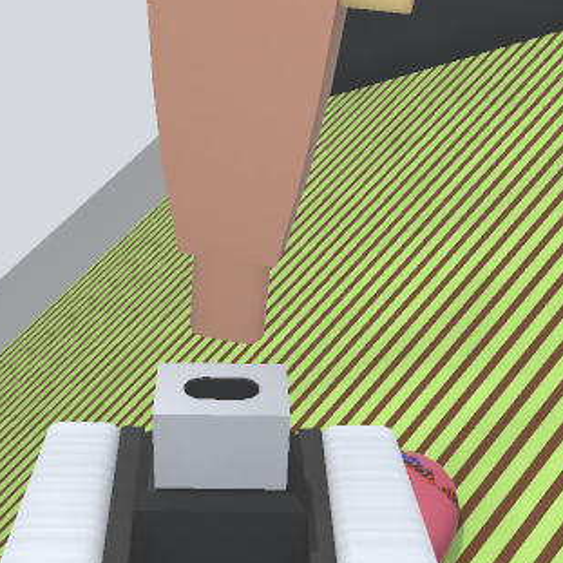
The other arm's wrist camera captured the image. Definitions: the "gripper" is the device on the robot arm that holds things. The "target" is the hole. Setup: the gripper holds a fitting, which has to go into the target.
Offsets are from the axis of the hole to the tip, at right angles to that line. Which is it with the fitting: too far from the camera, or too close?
Too close to the camera, 8 mm.
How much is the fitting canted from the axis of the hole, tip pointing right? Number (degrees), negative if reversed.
-3
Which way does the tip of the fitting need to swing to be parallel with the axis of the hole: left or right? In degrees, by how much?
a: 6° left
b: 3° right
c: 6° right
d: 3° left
b
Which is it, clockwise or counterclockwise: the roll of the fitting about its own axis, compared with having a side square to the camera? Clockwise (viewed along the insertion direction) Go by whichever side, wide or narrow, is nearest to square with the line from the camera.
clockwise
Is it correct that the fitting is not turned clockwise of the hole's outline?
No
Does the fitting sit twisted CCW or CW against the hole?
It sits twisted 14° CW.
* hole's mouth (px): [221, 388]
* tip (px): [226, 332]
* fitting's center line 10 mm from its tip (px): [237, 177]
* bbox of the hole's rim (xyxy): [185, 377, 257, 398]
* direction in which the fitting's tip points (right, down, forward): [-0.06, 0.84, 0.53]
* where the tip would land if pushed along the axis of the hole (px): [225, 449]
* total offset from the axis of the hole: 8 mm
